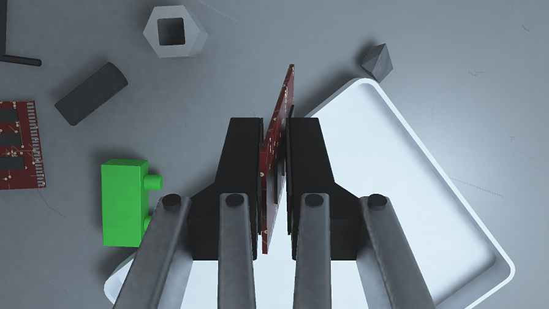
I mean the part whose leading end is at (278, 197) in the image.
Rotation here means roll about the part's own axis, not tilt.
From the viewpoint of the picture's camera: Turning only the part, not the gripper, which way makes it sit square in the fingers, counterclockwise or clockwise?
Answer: Counterclockwise
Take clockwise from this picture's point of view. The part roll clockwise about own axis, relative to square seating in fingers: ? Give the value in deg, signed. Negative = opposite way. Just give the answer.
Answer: 10
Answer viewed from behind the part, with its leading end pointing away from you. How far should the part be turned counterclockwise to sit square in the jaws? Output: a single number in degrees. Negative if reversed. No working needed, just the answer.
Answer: 10
